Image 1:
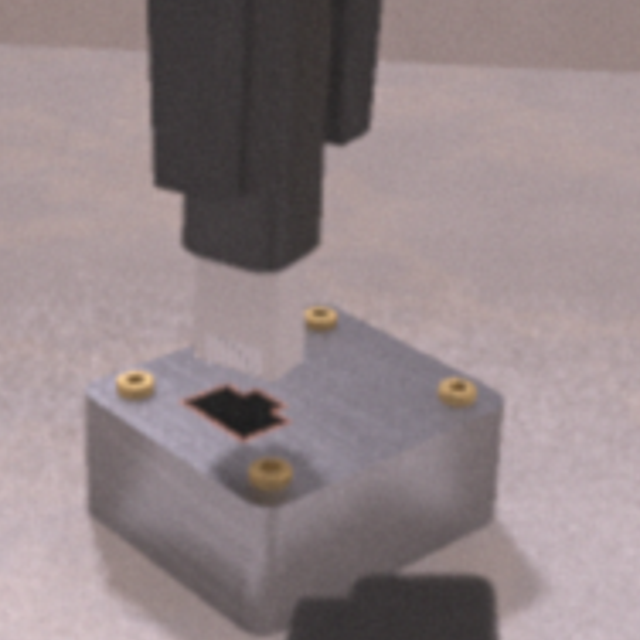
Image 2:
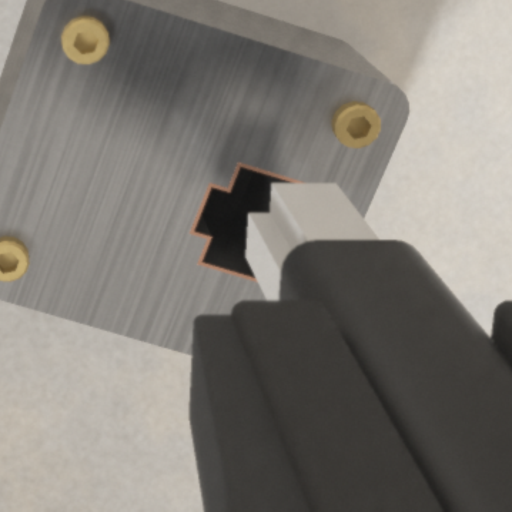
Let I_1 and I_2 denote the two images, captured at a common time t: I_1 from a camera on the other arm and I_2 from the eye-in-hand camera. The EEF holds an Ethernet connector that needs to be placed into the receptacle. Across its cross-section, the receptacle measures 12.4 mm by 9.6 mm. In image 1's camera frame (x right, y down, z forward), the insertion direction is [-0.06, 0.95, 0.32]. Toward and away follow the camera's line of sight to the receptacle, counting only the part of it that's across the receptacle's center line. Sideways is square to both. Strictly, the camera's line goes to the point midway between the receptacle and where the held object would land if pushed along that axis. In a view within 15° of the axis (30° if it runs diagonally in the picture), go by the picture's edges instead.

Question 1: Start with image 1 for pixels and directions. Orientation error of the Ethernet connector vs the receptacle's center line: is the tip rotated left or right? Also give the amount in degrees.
Right, 0.2°

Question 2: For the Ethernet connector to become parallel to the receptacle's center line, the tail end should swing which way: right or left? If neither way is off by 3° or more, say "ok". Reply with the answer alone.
ok

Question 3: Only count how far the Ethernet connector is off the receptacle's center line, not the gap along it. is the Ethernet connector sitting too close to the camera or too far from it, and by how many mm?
too close to the camera, 4.0 mm

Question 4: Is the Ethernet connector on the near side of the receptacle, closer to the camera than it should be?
Yes

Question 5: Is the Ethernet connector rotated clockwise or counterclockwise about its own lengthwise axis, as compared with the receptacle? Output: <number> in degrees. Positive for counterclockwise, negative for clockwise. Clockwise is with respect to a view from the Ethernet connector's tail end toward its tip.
+17.9
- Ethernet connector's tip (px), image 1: (248, 359)
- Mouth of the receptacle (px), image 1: (234, 411)
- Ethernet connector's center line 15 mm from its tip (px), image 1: (251, 247)
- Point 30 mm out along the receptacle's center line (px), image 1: (241, 191)
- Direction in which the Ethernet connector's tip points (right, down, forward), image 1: [-0.06, 0.94, 0.32]
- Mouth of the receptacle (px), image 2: (251, 223)
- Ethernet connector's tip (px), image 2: (299, 234)
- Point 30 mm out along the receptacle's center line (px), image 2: (333, 378)
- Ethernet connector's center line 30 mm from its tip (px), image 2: (410, 411)
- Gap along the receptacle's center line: 9.5 mm
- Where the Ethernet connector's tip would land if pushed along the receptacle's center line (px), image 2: (275, 195)
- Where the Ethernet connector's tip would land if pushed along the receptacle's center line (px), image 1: (246, 428)
